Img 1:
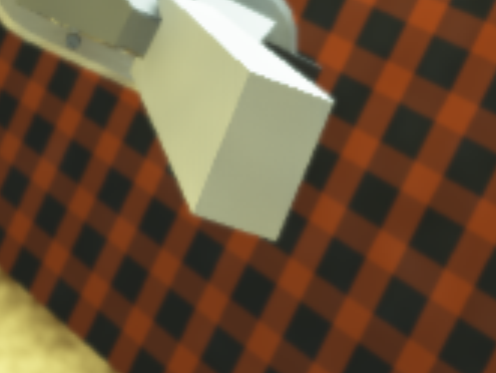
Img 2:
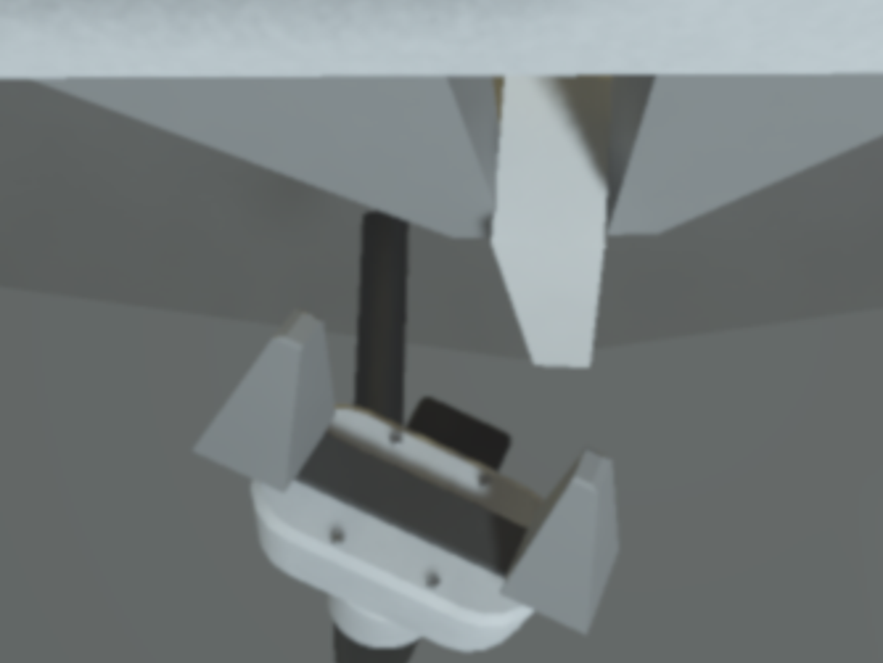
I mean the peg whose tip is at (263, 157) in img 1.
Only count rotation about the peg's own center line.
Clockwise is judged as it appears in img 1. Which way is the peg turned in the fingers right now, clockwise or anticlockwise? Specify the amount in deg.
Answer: Anticlockwise, 5.2°
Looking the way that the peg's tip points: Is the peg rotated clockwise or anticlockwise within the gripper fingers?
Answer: Clockwise
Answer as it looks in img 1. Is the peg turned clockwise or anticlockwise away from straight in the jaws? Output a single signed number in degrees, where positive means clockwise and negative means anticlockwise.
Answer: -5.2
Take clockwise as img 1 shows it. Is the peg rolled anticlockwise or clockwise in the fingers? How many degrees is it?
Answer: Anticlockwise, 5.2°
